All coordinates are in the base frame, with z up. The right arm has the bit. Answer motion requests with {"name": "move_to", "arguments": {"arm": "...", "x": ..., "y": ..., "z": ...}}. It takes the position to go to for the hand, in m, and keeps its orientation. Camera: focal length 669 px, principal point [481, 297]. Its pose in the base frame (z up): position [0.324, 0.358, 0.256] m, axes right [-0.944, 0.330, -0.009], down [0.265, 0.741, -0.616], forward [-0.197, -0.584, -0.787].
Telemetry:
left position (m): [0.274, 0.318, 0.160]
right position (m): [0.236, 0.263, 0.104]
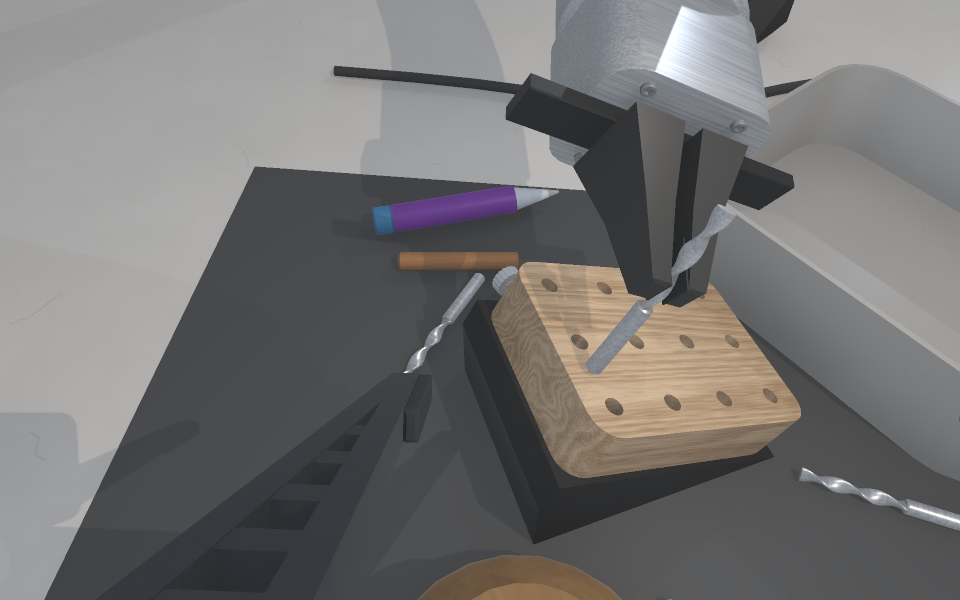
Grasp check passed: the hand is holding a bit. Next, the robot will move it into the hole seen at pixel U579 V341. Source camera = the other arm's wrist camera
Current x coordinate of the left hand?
0.274
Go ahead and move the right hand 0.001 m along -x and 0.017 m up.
{"name": "move_to", "arguments": {"arm": "right", "x": 0.235, "y": 0.263, "z": 0.121}}
